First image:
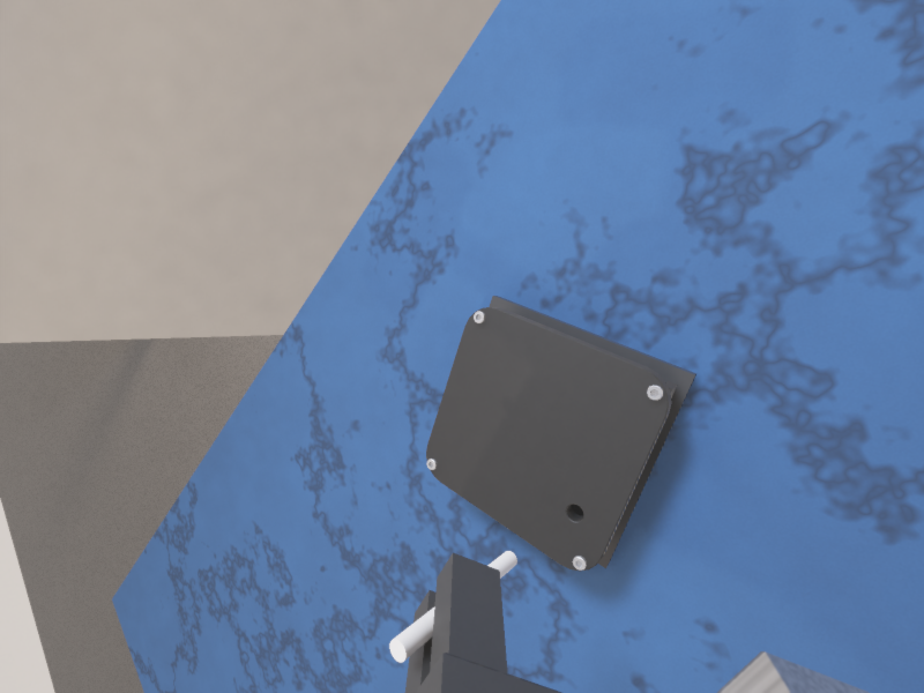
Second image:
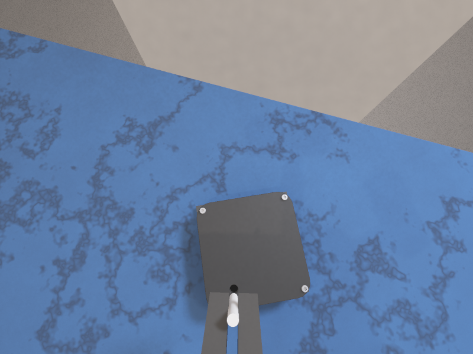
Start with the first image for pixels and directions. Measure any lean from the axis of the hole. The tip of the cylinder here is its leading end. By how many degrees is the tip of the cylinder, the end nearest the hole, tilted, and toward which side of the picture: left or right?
3° to the right
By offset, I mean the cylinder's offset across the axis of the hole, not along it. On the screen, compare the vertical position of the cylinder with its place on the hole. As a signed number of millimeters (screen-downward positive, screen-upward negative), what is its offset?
-2.0 mm
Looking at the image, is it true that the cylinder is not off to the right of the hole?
Yes
